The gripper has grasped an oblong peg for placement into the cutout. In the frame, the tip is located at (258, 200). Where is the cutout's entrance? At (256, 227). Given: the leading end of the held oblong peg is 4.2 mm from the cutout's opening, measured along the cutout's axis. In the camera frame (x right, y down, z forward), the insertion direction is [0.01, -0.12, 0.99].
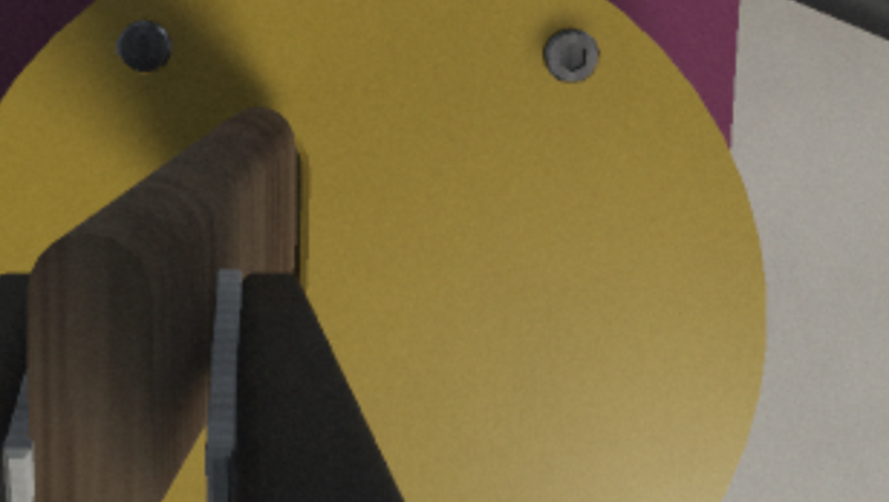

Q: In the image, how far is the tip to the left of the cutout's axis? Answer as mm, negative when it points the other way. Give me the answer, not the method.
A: 0
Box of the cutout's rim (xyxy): [210, 128, 302, 323]
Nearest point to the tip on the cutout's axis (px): (255, 236)

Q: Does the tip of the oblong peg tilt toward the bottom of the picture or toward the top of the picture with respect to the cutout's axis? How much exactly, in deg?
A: 3 deg down

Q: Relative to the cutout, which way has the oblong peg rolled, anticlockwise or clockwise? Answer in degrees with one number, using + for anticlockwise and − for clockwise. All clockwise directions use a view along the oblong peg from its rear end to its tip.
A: +1

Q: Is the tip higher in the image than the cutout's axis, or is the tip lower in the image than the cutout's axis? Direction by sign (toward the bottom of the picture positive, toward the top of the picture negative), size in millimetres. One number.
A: -4

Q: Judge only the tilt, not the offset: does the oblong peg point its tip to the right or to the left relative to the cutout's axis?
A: Right

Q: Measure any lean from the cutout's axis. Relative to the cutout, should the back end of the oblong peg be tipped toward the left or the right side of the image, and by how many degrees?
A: Toward the right side, 9 degrees
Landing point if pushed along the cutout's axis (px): (259, 192)
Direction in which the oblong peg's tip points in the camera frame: [0.16, -0.06, 0.99]
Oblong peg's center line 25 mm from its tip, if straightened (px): (256, 262)
